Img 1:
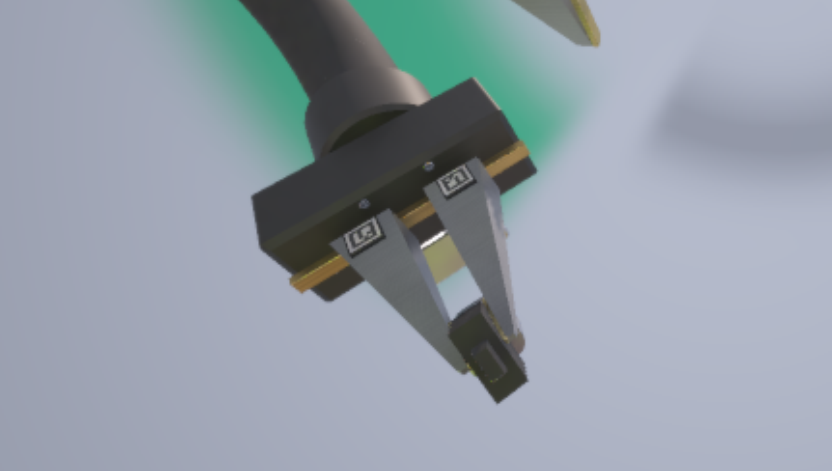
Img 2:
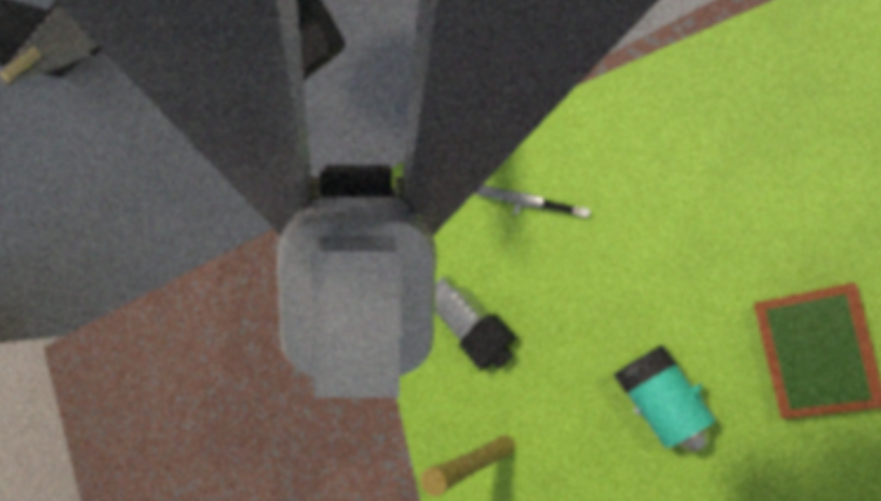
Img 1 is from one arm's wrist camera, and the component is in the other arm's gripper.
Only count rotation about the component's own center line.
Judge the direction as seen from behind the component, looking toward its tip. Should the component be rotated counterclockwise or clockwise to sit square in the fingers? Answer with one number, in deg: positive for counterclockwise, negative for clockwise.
0
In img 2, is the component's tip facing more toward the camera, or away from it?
Away
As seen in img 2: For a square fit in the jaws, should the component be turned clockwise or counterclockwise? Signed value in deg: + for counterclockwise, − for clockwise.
0
